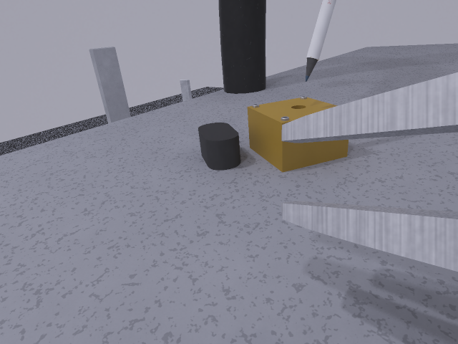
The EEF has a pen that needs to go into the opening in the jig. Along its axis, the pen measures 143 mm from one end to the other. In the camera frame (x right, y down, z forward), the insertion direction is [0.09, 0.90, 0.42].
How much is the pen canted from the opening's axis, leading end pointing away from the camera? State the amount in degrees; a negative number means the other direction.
-18
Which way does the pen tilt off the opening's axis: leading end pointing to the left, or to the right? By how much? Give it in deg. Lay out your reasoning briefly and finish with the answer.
Leading end at (305, 81)
50 mm back along its center line: (326, 10)
If it were straight, that would be at (307, 4)
The difference has a component of 20.3 px to the right
At about 1.53 px/mm, that's 20.3 / 1.53 = 13.3 mm
Its upper end leans asin(13.3 / 50) = 15° that way, so its leading end points to the left
Final answer: Left, 15°
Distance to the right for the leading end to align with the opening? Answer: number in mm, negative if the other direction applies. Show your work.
Leading end at (305, 81), opening at (298, 107)
Gap along the axis ≈ 21.0 mm
Pushed straight in, it lands at (305, 109)
Its miss has a component of 6.8 px to the right
Scale that way ≈ 1.32 px/mm
Offset = 6.8 / 1.32 = 5.2 mm
Final answer: -5.2
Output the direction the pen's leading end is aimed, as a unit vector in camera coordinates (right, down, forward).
[-0.24, 0.95, 0.19]
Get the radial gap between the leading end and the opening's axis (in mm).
10.8 mm
